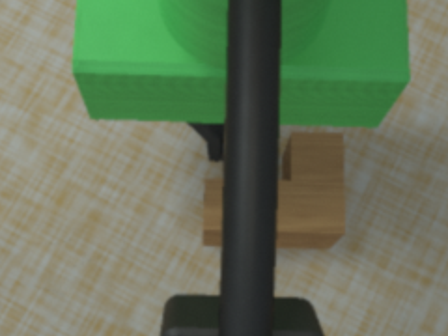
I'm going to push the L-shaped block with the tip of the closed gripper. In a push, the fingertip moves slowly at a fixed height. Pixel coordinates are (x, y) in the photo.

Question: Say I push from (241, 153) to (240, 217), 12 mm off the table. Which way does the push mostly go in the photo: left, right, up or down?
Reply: down

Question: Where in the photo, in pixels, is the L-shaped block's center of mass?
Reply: (281, 202)

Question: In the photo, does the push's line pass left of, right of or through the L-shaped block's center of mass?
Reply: Left of it

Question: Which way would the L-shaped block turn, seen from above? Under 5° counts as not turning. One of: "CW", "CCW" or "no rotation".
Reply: CCW
